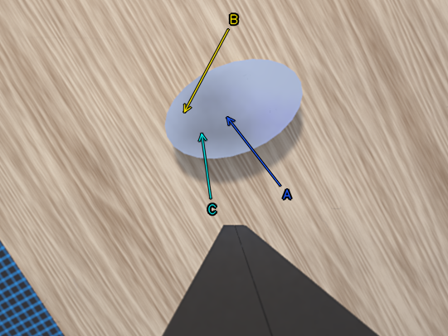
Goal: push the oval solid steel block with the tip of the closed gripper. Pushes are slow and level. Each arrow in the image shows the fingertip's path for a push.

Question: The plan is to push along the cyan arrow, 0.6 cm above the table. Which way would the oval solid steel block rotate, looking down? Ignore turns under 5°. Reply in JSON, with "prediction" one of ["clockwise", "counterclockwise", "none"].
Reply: {"prediction": "clockwise"}
